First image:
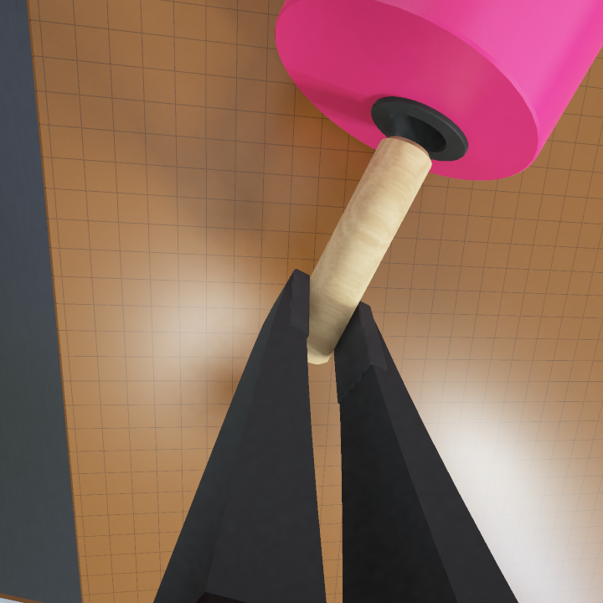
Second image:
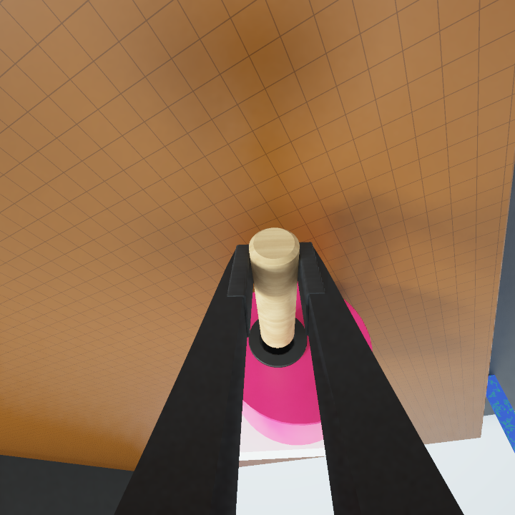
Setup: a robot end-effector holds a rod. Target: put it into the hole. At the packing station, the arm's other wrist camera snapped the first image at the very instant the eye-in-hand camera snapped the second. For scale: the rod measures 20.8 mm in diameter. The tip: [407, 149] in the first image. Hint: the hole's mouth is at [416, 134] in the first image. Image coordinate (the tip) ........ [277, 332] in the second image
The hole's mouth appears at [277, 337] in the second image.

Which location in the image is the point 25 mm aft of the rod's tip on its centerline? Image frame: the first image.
[375, 211]
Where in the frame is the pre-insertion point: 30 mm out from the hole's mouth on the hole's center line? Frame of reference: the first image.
[375, 209]
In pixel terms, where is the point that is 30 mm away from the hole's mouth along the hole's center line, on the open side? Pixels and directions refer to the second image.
[276, 313]
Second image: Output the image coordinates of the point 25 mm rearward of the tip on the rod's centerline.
[276, 313]
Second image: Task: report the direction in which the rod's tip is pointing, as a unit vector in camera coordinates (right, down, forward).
[0.05, 0.63, 0.77]
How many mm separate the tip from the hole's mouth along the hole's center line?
6 mm
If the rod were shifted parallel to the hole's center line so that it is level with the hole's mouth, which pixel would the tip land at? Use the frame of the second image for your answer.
[277, 337]
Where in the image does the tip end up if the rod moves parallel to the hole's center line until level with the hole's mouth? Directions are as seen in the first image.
[416, 134]
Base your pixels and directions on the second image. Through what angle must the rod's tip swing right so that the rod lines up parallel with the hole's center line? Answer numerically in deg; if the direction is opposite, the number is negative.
0.1
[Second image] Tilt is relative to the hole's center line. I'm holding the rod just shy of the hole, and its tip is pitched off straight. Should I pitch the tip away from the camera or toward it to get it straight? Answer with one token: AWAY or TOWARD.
TOWARD
